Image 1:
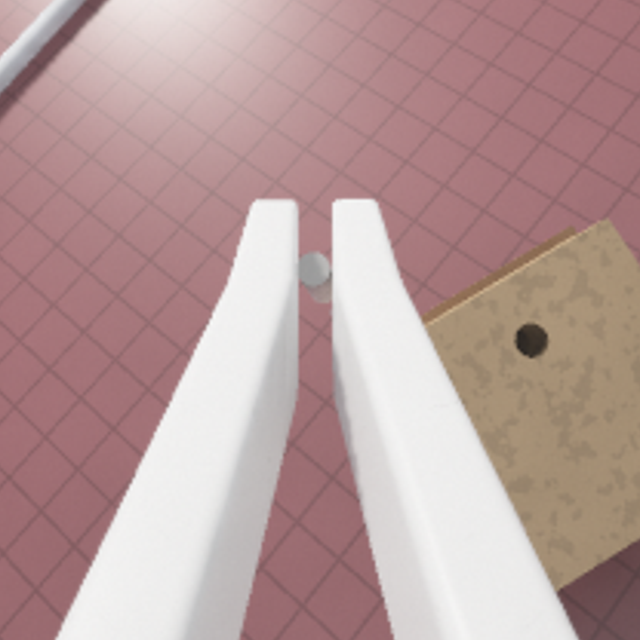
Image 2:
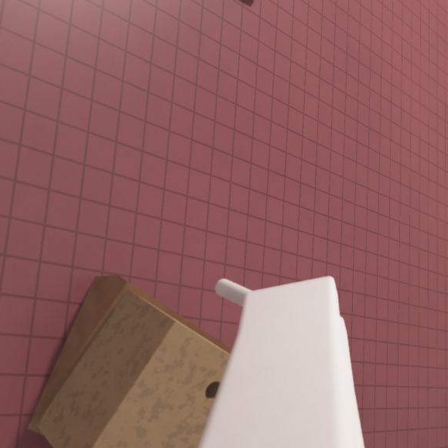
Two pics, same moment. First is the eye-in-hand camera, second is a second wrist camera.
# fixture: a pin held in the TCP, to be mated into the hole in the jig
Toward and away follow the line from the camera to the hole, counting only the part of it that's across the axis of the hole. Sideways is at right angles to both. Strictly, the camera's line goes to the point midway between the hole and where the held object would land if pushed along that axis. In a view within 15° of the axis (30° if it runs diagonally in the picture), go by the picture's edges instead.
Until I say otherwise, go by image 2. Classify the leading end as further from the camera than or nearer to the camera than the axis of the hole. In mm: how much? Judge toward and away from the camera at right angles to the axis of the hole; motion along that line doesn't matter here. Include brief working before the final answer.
Leading end at (222, 287), hole at (213, 390)
Gap along the axis ≈ 11.3 mm
Pushed straight in, it lands at (200, 275)
Its miss has a component of 74.0 px nearer to the camera
Scale that way ≈ 2.71 px/mm
Offset = 74.0 / 2.71 = 27.3 mm
Final answer: nearer, 27.3 mm
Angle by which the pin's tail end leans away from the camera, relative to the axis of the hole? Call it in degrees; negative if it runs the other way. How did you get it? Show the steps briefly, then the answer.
Leading end at (222, 287)
10 mm back along its center line: (243, 296)
If it were straight, that would be at (244, 298)
The difference has a component of 1.1 px nearer to the camera
At about 3.04 px/mm, that's 1.1 / 3.04 = 0.4 mm
Its tail end leans asin(0.4 / 10) = 2° that way, so its leading end points further from the camera
Final answer: -2
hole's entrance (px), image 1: (531, 340)
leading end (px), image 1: (323, 289)
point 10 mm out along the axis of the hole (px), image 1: (543, 338)
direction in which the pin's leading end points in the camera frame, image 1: [0.07, 0.22, 0.97]
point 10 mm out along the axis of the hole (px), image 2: (232, 405)
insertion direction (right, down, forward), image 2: [-0.61, -0.22, 0.76]
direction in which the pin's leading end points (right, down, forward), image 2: [-0.60, -0.18, 0.78]
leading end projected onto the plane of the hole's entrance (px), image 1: (323, 294)
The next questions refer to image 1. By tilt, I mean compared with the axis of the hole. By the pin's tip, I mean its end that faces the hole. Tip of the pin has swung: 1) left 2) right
2
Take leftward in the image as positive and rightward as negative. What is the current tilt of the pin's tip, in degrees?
-3°
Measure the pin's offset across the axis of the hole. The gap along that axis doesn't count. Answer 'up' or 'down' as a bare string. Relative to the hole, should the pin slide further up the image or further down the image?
down
